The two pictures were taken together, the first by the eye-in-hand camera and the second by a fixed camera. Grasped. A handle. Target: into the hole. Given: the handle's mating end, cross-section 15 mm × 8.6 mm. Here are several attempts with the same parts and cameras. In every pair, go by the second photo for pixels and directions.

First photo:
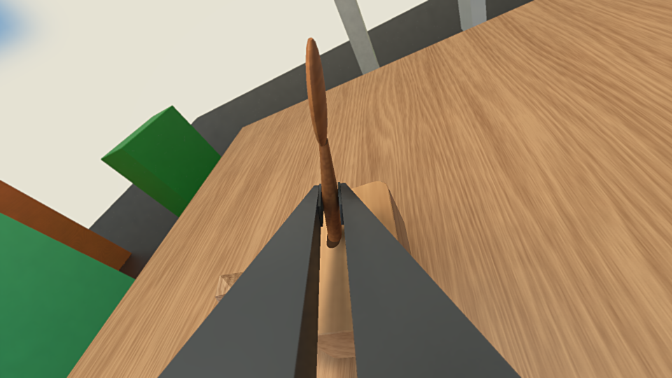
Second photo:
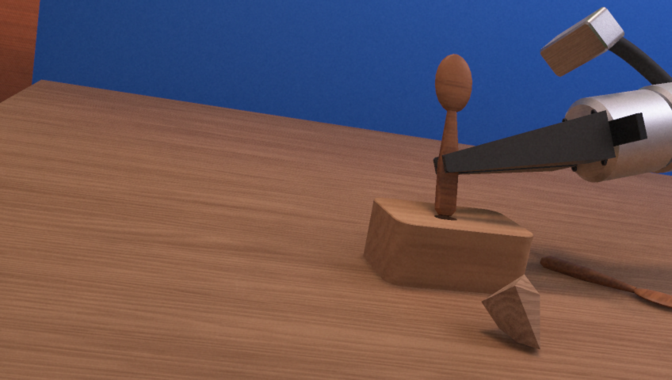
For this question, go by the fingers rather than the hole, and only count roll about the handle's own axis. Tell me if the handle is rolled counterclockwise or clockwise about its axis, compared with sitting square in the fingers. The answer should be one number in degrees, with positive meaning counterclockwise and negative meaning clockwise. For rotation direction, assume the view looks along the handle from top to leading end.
-5
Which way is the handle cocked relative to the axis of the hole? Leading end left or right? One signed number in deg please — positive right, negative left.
+8
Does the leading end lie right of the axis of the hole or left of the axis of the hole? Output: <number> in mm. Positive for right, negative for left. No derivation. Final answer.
-0.9
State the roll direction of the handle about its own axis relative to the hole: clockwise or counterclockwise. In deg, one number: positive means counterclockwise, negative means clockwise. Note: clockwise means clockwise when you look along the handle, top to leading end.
-1
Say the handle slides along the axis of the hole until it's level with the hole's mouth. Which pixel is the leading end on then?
(444, 217)
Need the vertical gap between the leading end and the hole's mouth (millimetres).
1.1 mm

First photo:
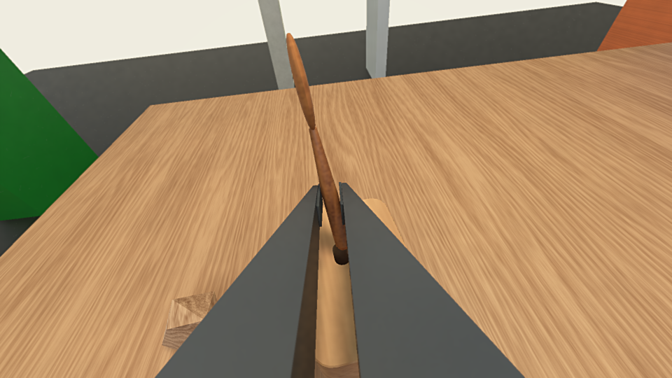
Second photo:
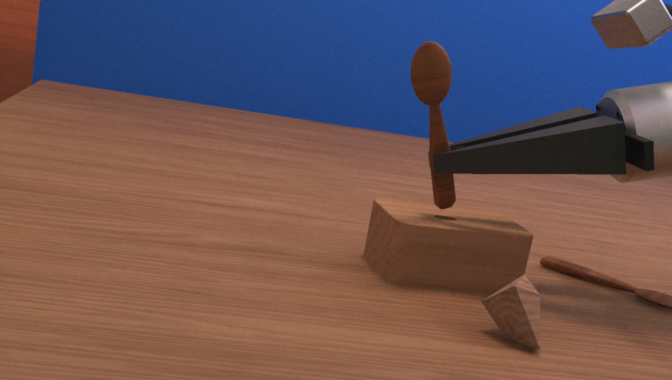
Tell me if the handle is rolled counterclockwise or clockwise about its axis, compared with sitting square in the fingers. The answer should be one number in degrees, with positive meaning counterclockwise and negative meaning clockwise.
+9
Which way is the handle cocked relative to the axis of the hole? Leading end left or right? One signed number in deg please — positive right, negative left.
+16
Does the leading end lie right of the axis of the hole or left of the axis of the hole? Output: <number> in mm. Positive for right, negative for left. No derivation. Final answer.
-1.4
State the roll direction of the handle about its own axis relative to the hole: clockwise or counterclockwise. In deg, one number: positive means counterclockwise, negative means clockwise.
+2
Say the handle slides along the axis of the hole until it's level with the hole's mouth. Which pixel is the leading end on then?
(443, 217)
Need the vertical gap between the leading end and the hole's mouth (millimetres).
7.1 mm

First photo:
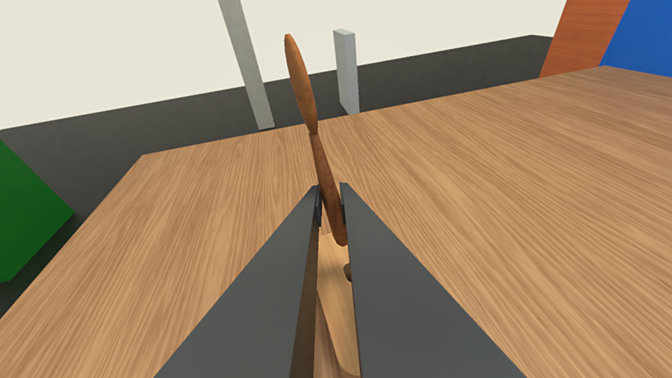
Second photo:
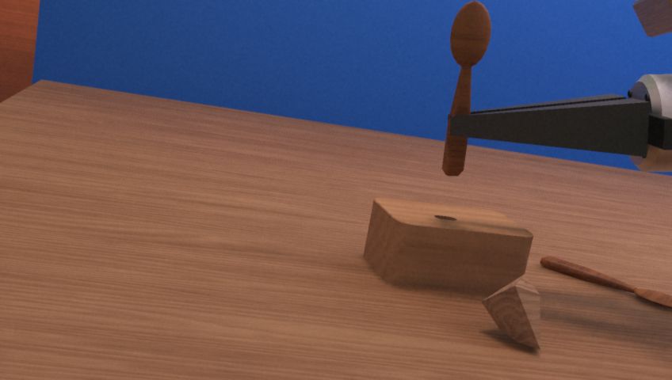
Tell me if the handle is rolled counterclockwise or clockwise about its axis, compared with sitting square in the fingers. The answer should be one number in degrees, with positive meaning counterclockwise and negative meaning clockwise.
+19
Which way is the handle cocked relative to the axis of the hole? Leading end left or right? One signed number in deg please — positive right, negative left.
+4
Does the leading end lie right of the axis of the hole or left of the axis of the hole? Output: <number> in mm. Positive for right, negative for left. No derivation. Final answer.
-1.6
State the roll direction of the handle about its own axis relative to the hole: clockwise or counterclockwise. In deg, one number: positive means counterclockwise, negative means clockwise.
+3
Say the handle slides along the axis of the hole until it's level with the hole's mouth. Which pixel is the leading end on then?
(443, 218)
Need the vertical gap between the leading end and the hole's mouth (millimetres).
30.2 mm

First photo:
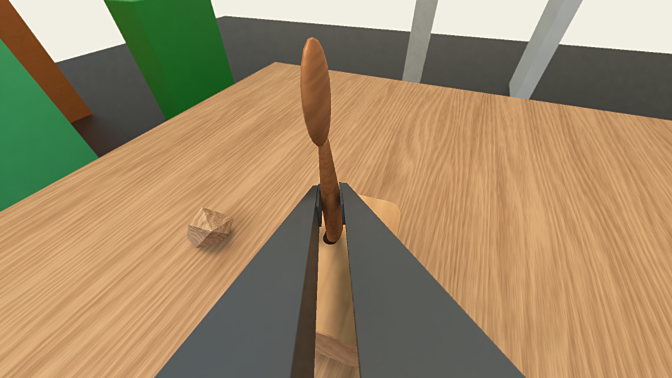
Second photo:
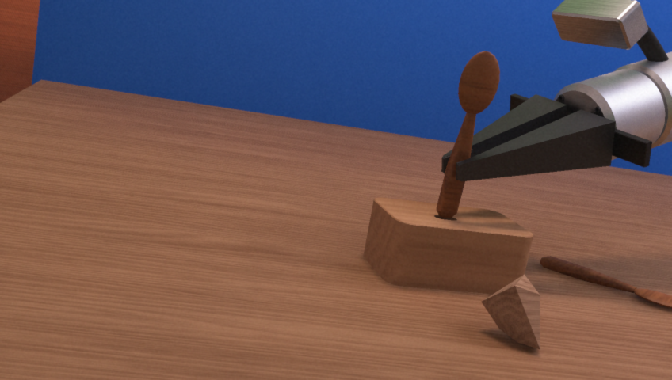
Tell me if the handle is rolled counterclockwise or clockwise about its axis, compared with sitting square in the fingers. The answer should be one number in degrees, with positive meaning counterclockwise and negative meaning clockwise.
-19
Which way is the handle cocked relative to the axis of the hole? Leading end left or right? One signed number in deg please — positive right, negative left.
-2
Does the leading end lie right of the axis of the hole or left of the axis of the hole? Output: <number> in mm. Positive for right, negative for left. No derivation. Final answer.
-0.5
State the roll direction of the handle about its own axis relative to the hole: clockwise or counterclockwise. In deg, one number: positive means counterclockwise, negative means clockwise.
+2
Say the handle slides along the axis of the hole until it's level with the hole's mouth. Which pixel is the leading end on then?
(445, 216)
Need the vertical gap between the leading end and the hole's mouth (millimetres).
0.4 mm

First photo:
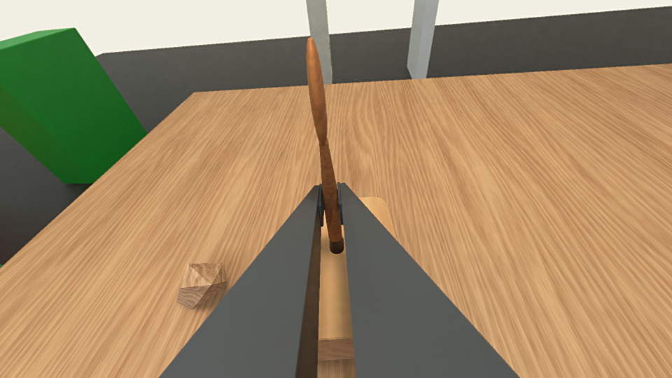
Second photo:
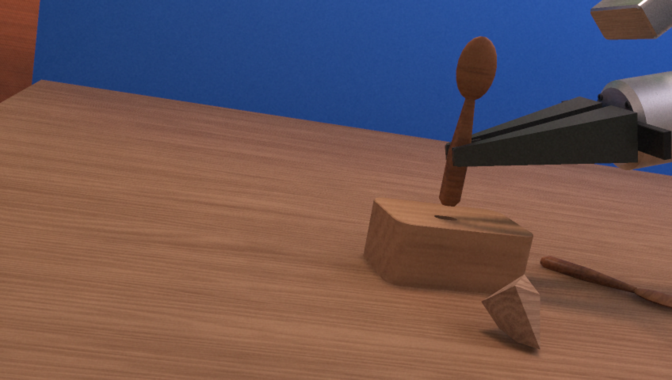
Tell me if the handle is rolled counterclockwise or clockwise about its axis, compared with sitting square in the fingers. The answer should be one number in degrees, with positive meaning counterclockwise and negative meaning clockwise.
0
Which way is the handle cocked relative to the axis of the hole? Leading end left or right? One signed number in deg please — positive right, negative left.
0
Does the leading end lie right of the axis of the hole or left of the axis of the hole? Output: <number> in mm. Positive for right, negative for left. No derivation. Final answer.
0.0
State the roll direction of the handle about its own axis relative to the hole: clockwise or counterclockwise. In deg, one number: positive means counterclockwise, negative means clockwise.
0
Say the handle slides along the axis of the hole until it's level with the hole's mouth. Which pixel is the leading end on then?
(445, 217)
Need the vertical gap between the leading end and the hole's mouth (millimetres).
8.9 mm

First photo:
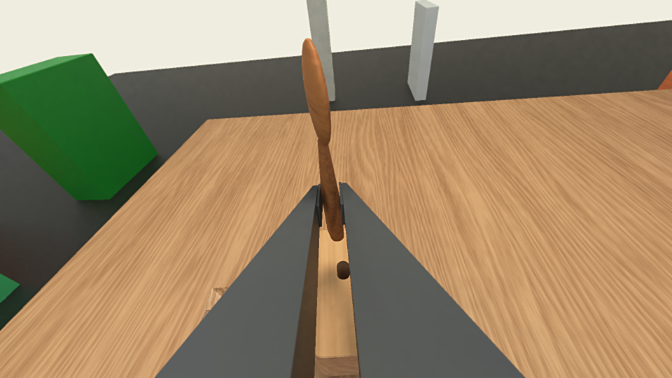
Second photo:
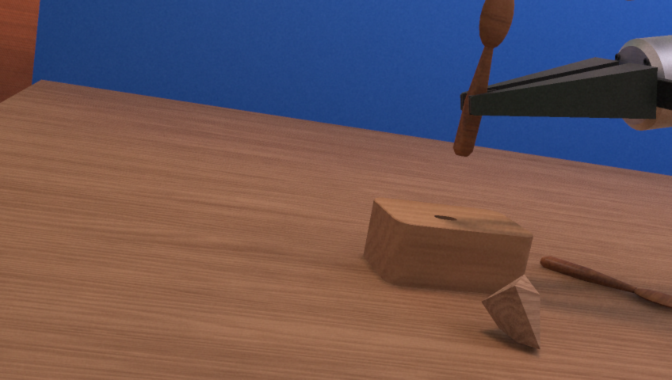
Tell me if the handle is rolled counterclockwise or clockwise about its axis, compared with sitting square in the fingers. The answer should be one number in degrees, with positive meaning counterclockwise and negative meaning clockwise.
+18
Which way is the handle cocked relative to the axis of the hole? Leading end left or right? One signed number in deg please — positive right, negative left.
-3
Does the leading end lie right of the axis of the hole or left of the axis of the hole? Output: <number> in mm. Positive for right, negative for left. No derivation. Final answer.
+1.8
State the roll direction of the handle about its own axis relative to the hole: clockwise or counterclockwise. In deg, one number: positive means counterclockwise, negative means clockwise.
+18
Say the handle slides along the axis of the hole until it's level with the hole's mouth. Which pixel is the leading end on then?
(448, 218)
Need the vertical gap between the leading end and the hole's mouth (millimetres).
43.8 mm
